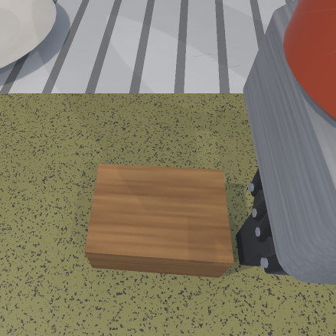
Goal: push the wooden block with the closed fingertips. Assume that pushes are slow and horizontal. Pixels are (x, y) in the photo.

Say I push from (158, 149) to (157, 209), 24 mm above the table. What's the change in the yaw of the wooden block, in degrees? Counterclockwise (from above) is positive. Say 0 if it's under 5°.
0
